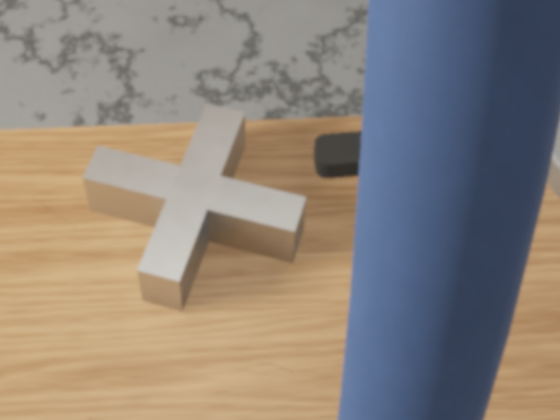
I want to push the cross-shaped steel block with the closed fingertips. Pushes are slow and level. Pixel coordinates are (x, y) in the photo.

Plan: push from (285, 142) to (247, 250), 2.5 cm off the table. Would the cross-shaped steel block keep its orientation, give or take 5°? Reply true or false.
false
